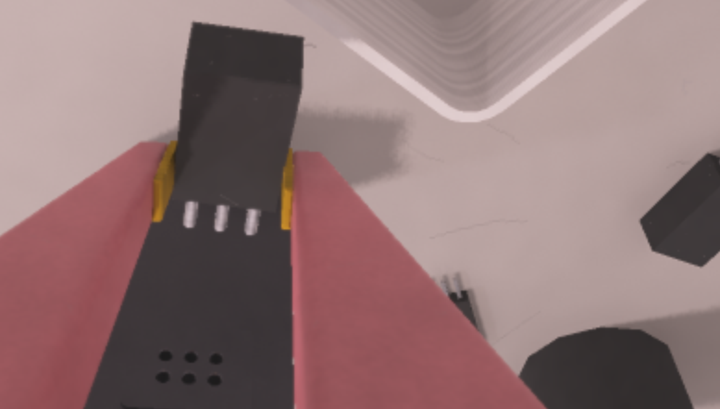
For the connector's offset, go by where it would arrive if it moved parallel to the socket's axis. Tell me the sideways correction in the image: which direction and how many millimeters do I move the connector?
Left, 3.8 mm

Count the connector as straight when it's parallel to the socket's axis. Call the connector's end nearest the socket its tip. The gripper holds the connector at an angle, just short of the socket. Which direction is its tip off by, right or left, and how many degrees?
Left, 2.4 degrees

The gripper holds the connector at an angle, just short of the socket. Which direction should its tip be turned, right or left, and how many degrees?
Right, 2.4 degrees

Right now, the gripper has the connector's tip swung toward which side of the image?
Left

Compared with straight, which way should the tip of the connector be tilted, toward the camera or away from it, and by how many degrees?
Toward the camera, 5.2°

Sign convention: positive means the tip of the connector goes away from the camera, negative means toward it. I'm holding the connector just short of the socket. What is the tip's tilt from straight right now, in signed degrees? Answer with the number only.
5.2
